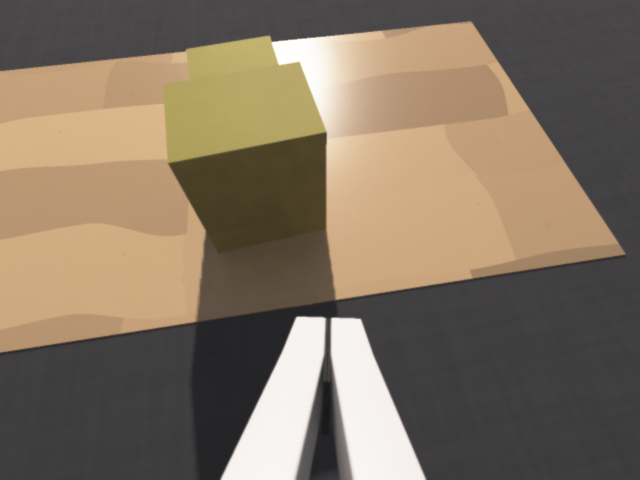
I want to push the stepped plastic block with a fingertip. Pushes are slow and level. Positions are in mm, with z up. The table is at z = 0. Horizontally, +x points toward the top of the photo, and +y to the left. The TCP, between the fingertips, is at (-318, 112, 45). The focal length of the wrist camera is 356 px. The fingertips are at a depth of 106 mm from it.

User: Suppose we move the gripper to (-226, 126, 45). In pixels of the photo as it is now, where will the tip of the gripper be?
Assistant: (291, 124)

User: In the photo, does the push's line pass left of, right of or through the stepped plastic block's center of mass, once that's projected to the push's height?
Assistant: Right of it

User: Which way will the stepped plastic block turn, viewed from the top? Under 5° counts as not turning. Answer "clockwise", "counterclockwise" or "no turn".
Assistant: counterclockwise

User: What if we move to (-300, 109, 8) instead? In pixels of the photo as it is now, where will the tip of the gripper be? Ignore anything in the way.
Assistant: (333, 319)
